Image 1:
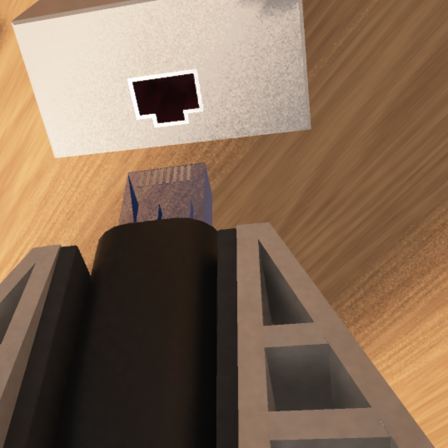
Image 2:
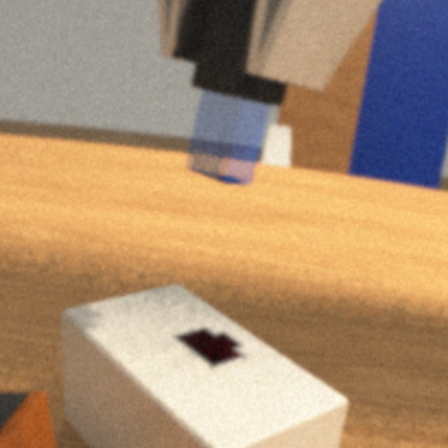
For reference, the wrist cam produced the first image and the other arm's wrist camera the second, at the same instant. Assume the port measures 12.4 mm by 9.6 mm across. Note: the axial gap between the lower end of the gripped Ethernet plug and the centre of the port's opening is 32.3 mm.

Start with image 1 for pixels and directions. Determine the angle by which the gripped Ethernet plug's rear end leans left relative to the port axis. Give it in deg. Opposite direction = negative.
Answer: -6
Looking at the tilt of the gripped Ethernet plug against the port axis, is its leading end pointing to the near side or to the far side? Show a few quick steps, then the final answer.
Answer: Leading end at (170, 183)
30 mm back along its center line: (153, 353)
If it were straight, that would be at (134, 325)
The difference has a component of 24.1 px to the far side
At about 6.42 px/mm, that's 24.1 / 6.42 = 3.8 mm
Its rear end leans asin(3.8 / 30) = 7° that way, so its leading end points to the near side
Final answer: Near side
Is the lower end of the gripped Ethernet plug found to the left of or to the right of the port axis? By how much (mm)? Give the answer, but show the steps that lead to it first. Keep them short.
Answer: Leading end at (170, 183), port at (165, 94)
Gap along the axis ≈ 32.3 mm
Pushed straight in, it lands at (191, 100)
Its miss has a component of 26.6 px right
Scale that way ≈ 5.07 px/mm
Offset = 26.6 / 5.07 = 5.2 mm
Final answer: Right, 5.2 mm
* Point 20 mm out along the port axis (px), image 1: (149, 140)
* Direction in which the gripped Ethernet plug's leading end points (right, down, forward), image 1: [0.09, -0.65, 0.75]
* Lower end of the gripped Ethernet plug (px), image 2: (217, 177)
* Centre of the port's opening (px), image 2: (208, 346)
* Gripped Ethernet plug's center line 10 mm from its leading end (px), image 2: (229, 123)
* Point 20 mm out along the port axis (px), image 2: (218, 250)
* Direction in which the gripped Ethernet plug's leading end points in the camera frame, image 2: [-0.24, 0.93, 0.29]
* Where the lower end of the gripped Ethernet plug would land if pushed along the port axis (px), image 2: (201, 333)
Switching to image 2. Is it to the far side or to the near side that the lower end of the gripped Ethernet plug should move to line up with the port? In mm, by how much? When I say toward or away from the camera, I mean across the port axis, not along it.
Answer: Near side, 5.0 mm
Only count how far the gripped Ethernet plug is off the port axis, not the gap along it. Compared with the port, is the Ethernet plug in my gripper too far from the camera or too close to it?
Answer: It's too far from the camera.
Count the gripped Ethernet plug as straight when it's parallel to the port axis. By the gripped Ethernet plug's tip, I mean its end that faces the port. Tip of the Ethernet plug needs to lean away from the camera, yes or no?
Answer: Yes
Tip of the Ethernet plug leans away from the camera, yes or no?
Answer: No
